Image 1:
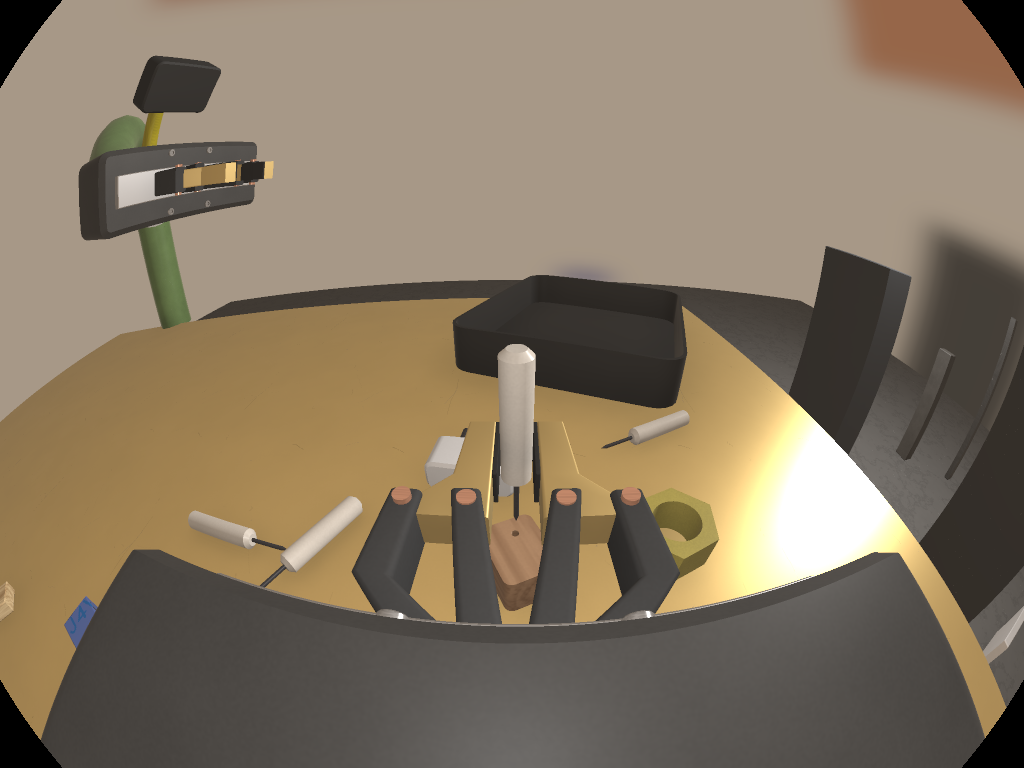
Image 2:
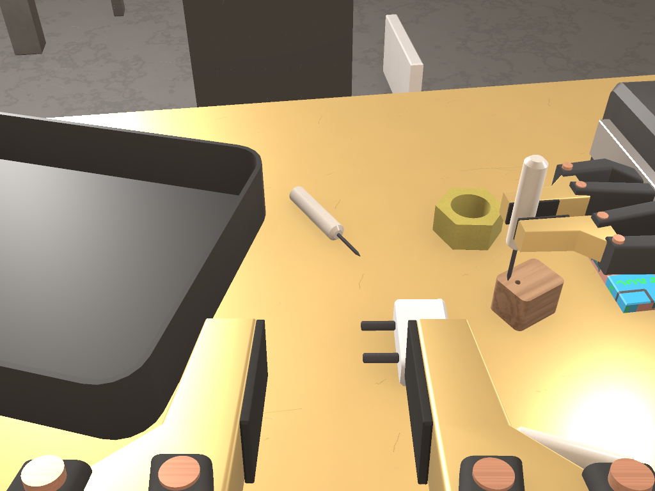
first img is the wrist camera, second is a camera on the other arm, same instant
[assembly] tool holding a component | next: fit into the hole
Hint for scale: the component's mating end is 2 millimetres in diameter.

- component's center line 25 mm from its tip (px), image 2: (517, 238)
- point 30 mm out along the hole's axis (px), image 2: (529, 231)
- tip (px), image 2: (507, 280)
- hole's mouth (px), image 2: (518, 282)
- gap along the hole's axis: 1 mm
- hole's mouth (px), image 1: (515, 533)
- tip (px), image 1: (516, 520)
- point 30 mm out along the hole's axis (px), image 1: (515, 470)
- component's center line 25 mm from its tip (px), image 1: (516, 470)
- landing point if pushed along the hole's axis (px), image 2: (507, 282)
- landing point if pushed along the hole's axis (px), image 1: (516, 522)
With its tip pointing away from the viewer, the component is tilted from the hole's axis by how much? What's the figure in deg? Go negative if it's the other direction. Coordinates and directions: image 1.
1
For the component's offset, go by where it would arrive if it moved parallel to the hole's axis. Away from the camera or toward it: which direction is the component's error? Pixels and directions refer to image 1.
Away from the camera.
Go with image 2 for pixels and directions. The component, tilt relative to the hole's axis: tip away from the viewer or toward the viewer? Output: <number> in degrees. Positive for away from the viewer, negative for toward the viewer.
-1
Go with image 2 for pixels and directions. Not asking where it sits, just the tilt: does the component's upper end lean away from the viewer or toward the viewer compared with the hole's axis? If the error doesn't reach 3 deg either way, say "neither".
neither
